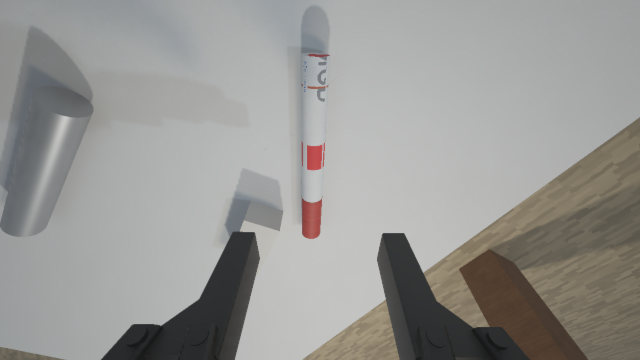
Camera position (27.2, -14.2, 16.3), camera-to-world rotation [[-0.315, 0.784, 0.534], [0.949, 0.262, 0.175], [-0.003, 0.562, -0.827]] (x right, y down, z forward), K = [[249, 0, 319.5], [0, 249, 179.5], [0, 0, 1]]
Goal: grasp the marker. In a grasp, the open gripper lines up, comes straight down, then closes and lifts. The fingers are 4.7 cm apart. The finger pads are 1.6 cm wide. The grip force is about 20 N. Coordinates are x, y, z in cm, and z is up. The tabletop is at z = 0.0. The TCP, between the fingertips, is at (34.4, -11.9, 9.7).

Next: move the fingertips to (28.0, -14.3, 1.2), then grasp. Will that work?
No.

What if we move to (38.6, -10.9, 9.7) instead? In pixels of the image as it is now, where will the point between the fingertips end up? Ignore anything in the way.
(311, 306)

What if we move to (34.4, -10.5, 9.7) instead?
(353, 255)
